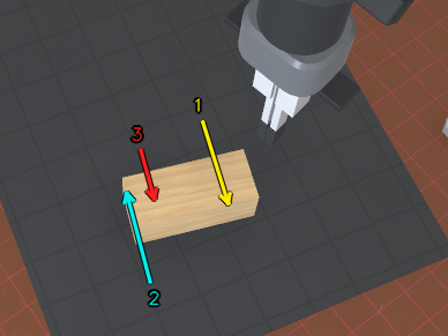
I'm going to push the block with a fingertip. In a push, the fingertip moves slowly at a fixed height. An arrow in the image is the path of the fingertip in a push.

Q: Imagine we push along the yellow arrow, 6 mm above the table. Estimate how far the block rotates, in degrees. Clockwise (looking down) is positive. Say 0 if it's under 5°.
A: 36
